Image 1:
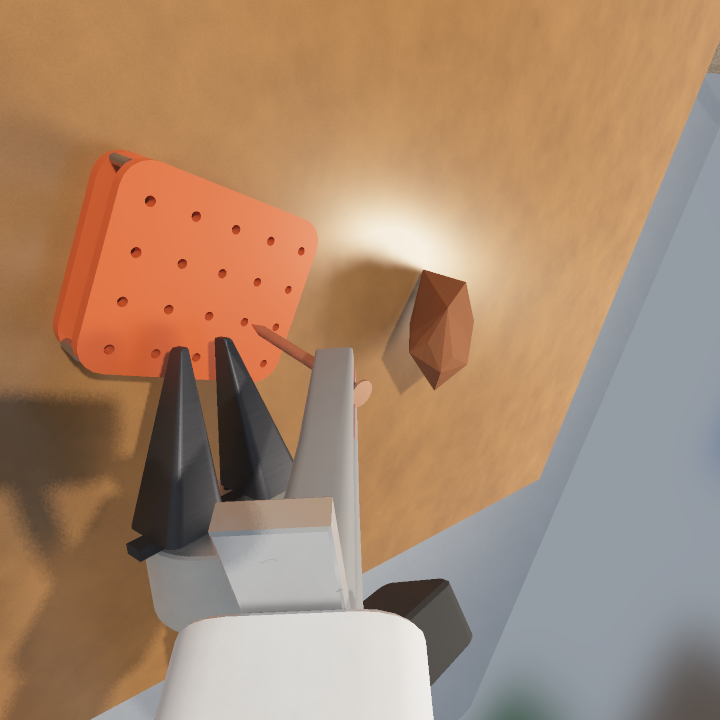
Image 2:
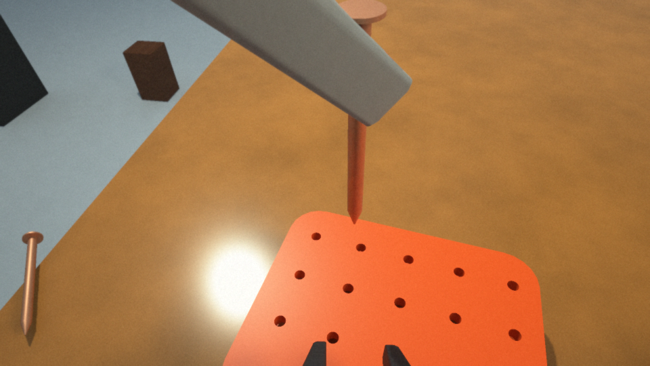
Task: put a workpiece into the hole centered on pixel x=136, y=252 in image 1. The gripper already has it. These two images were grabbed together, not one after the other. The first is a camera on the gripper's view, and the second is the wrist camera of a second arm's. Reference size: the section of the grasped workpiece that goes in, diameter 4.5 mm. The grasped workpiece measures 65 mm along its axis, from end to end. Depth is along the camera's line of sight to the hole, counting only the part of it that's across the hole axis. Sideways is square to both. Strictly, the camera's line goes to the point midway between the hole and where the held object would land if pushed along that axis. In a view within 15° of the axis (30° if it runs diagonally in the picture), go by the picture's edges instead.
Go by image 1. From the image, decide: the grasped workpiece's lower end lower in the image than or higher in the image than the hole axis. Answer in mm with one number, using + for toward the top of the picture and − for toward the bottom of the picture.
-1.6
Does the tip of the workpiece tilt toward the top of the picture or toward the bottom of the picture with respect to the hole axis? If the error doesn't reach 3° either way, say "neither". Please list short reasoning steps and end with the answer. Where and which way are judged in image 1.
Tip at (252, 324)
50 mm back along its center line: (332, 375)
If it were straight, that would be at (333, 372)
The difference has a component of 3.0 px toward the bottom of the picture
At about 2.8 px/mm, that's 3.0 / 2.8 = 1.1 mm
Its back end leans asin(1.1 / 50) = 1° that way, so its tip points toward the top of the picture
Answer: neither
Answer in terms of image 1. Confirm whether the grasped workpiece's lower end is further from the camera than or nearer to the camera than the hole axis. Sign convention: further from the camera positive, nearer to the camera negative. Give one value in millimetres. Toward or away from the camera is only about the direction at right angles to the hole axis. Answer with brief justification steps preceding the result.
Image 1: tip at (252, 324), hole at (136, 252)
Image 2: tip at (354, 223), hole at (299, 274)
Let g be the gap along the axis, d the offset away from image 1's camera, and s the offset downward in image 1
s ≈ 1.6 mm
In image 1 it looks 51.4 mm out along the axis: 0.48 g + 0.88 d - 0.01 s = 51.4
In image 2 it looks 13.0 mm out along the axis: 0.53 g - 0.58 d - 0.61 s = 13.0
Solving: g = 56.6 mm, d = 27.6 mm
Answer: 27.6
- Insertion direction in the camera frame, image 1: [-0.70, -0.38, 0.60]
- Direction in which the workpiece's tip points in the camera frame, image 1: [-0.69, -0.40, 0.60]
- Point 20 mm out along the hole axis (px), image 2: (296, 248)
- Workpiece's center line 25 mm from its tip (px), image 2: (356, 164)
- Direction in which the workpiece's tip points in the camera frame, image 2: [0.04, 0.71, 0.71]
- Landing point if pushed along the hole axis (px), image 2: (350, 309)
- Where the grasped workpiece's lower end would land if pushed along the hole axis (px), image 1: (183, 284)
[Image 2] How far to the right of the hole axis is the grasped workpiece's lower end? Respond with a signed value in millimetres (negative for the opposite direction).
21.3
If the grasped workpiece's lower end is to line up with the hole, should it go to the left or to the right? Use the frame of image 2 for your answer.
Left
